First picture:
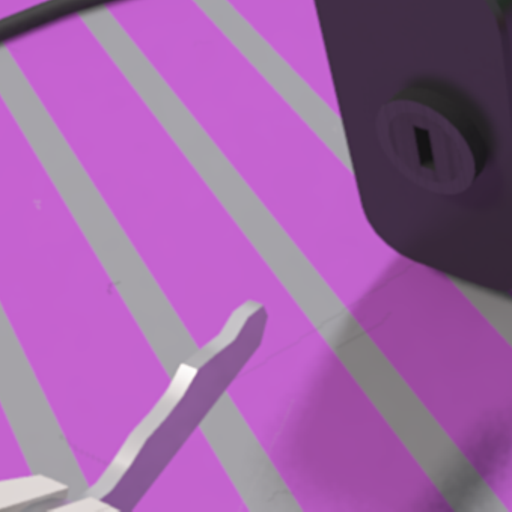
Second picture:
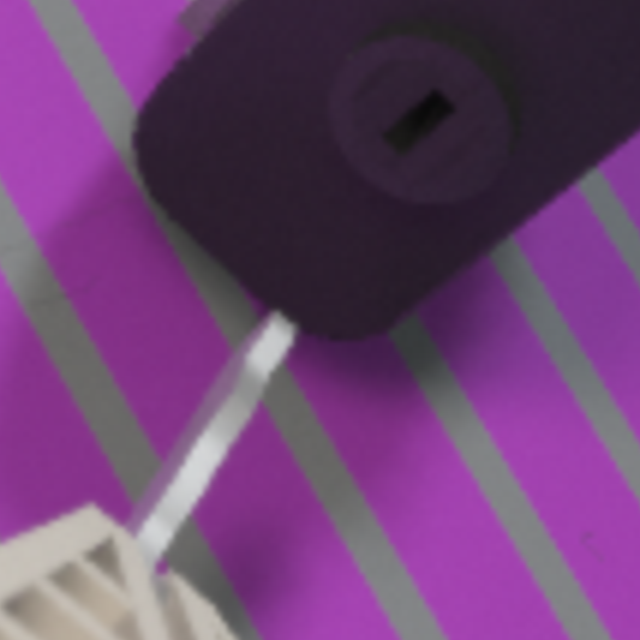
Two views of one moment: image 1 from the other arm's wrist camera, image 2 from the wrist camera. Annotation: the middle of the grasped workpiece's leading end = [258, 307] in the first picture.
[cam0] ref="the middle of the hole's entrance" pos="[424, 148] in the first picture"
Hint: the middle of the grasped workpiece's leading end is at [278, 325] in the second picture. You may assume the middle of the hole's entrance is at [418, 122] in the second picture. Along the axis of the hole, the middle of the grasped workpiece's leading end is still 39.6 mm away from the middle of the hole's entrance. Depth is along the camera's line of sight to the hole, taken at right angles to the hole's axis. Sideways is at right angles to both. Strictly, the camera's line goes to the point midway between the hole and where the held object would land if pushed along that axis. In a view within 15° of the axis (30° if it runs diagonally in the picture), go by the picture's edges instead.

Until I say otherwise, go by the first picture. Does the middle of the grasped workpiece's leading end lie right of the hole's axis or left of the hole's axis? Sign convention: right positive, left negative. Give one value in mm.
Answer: -1.6

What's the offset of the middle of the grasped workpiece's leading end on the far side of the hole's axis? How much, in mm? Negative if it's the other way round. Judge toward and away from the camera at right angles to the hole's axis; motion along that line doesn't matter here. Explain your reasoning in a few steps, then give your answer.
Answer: The first picture: tip at [258, 307], hole at [424, 148]
The second picture: tip at [278, 325], hole at [418, 122]
Let g be the gap along the axis, d the offset away from the first picture's camera, and s the offset to the right in the first picture
s ≈ -1.6 mm
In the first picture it looks 31.5 mm out along the axis: 0.81 g + 0.59 d = 31.5
In the second picture it looks -0.4 mm across the axis (right is positive): -0.78 d + 0.63 s = -0.4
Solving: g = 39.5 mm, d = -0.8 mm
Final answer: -0.8

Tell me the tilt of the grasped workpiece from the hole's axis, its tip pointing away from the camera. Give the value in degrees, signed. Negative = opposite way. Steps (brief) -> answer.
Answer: If it were straight, the grasped workpiece would be seen about 64° from end-on
It's seen about 67° from end-on
Its back end leans 67 - 64 = 3° farther from the camera, so its tip points closer to the camera
Final answer: -3

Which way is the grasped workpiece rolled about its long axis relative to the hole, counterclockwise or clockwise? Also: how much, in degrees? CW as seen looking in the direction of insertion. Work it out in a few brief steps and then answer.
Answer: Across its tip, its midline runs from [251, 305] to [265, 310]
Matched to the hole, that would run from [251, 305] to [265, 310]
So it's rolled about 0°
Final answer: 0 degrees

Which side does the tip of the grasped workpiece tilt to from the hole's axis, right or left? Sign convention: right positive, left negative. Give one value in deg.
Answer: -5
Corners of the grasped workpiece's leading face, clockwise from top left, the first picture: [249, 299], [263, 305], [268, 315], [254, 310]
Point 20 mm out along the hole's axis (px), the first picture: [350, 227]
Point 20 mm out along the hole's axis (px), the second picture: [349, 226]
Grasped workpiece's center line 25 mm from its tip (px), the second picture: [161, 513]
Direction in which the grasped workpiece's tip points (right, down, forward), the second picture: [0.43, -0.65, 0.63]
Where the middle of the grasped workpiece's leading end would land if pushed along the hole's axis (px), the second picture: [423, 107]
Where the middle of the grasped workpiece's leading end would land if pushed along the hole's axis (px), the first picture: [419, 139]

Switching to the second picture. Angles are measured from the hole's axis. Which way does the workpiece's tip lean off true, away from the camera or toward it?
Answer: Toward

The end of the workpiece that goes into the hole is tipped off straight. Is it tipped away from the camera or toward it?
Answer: toward
